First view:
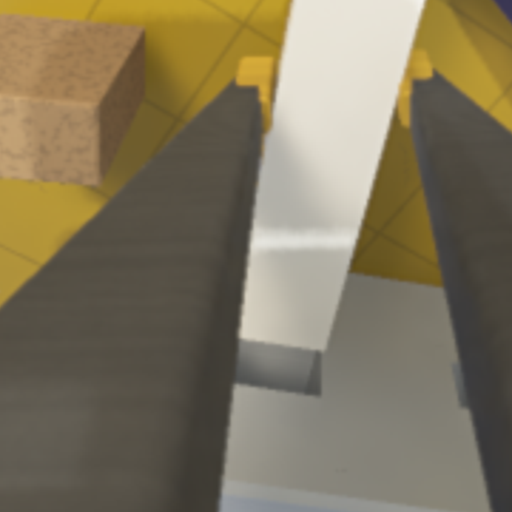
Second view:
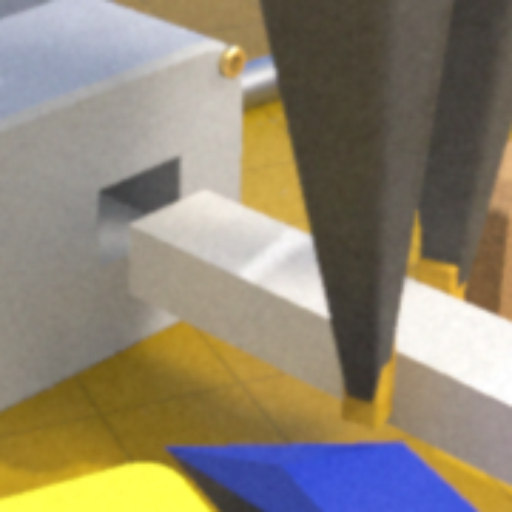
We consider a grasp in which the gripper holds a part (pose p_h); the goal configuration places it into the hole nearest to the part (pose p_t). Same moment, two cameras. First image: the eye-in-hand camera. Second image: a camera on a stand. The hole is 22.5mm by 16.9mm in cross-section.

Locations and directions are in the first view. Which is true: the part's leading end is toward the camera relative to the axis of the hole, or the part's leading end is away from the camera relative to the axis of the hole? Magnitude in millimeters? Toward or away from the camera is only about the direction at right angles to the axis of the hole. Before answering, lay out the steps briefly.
The first view: tip at [277, 319], hole at [271, 355]
The second view: tip at [163, 239], hole at [140, 210]
Let g be the gap along the axis, d the offset away from the first view's camera, and s the offset to the right in the first view
s ≈ -0.5 mm
In the first view it looks 7.3 mm out along the axis: 0.67 g + 0.74 d = 7.3
In the second view it looks 3.2 mm across the axis (down is positive): 0.87 d + 0.49 s = 3.2
Solving: g = 6.5 mm, d = 4.0 mm
=> away, 4.0 mm
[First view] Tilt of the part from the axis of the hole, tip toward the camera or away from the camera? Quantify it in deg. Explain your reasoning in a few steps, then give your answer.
If it were straight, the part would be seen about 44° from end-on
It's seen about 44° from end-on
Its back end leans 44 - 44 = 0°
=> 0°
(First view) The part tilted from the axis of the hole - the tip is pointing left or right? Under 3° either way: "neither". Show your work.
Tip at [277, 319]
50 mm back along its center line: [323, 128]
If it were straight, that would be at [323, 128]
The difference has a component of 0.0 px right
At about 5.17 px/mm, that's 0.0 / 5.17 = 0.0 mm
Its back end leans asin(0.0 / 50) = 0° that way
=> neither
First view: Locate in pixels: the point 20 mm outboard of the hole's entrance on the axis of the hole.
[287, 286]
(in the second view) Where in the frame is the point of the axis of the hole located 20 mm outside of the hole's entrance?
[212, 244]
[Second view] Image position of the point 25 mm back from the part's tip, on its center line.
[256, 283]
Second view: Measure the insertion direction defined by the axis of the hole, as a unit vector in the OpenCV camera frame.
[-0.69, -0.36, 0.63]
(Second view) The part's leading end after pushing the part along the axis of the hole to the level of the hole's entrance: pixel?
[140, 228]
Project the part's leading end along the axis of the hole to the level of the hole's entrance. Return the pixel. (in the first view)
[272, 340]
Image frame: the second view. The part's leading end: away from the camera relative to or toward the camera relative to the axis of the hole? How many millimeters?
away, 2.4 mm
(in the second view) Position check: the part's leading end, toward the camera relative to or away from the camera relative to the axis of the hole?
away
